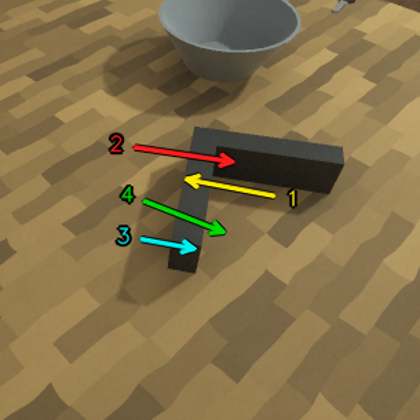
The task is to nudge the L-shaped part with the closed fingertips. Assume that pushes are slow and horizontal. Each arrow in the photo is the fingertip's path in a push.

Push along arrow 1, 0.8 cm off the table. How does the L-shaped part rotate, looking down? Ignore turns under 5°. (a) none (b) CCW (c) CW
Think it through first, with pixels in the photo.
The push goes from (273, 195) to (187, 179).
In the photo, it goes mostly left.
The center of mass is at (231, 179). Projected to the push's height, it's at (229, 187).
The push's line passes through the center of mass.
Pushing left, through the center of mass, slides it with almost no turn.
Answer: a
